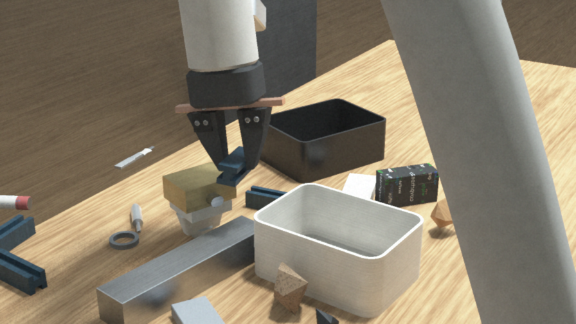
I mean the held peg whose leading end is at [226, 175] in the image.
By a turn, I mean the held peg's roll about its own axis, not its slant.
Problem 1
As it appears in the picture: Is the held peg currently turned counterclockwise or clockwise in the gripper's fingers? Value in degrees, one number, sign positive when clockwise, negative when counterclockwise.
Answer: 15
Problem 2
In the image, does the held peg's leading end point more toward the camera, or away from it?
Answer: Toward
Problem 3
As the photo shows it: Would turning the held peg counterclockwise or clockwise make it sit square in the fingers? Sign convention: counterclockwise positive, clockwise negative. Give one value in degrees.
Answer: 15
